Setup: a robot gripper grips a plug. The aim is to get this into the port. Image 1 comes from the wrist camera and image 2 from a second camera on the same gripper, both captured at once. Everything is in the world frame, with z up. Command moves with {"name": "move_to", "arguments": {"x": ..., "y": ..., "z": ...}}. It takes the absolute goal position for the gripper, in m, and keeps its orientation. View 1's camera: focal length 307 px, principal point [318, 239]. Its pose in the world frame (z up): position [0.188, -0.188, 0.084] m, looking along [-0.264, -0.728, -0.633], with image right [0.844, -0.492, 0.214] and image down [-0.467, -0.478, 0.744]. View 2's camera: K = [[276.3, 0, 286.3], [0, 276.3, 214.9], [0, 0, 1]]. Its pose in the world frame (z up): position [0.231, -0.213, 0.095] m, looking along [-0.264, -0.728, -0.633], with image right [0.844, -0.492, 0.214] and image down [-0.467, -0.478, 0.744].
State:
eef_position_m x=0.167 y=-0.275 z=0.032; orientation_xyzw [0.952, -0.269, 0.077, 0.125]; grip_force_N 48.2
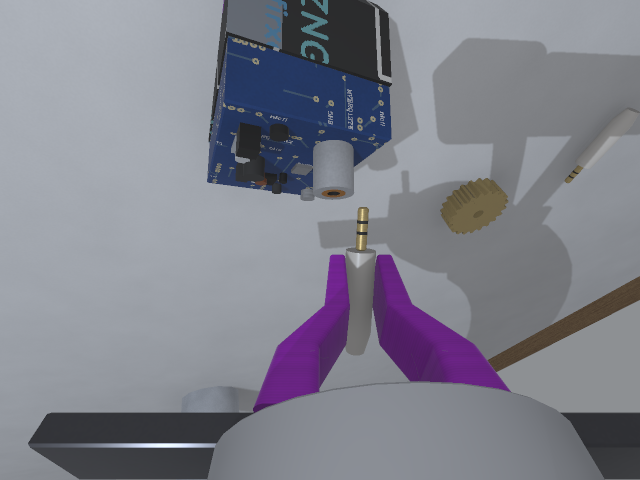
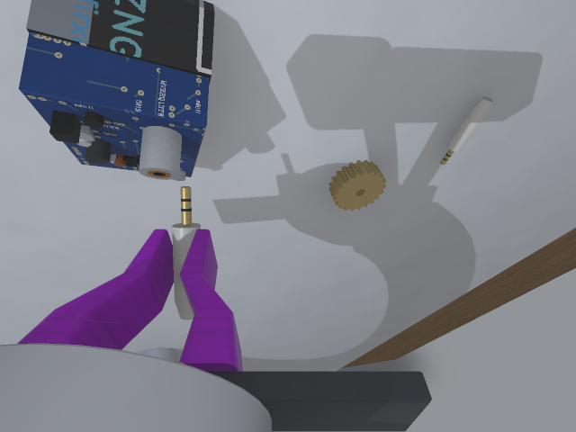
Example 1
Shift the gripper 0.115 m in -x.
{"name": "move_to", "arguments": {"x": 0.052, "y": -0.275, "z": 0.032}}

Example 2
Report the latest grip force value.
48.2 N

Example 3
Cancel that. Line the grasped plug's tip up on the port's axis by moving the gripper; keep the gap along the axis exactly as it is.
{"name": "move_to", "arguments": {"x": 0.159, "y": -0.270, "z": 0.030}}
